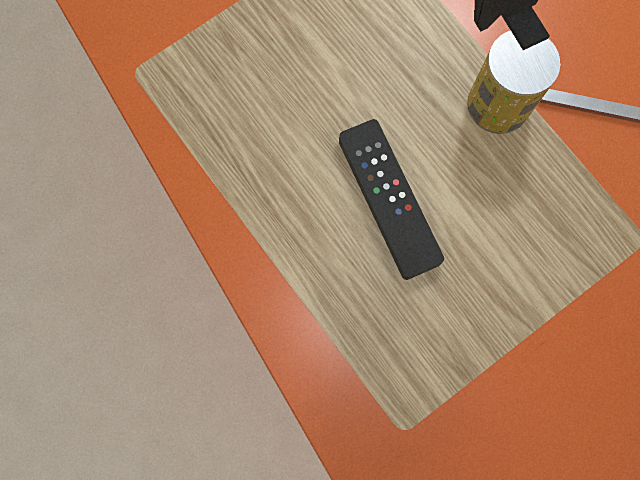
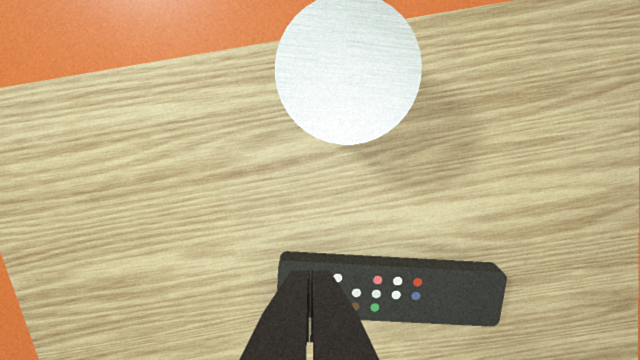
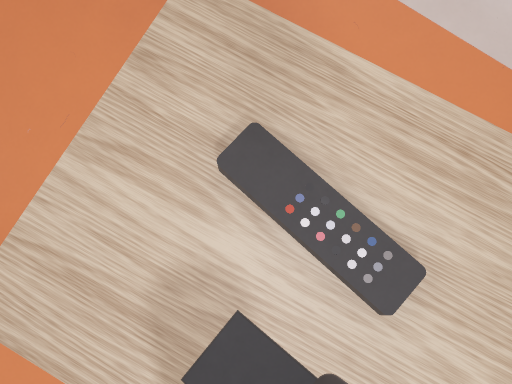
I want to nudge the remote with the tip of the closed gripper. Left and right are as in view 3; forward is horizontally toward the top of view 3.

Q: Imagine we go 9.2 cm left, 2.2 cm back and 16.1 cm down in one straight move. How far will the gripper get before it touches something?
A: About 11.2 cm
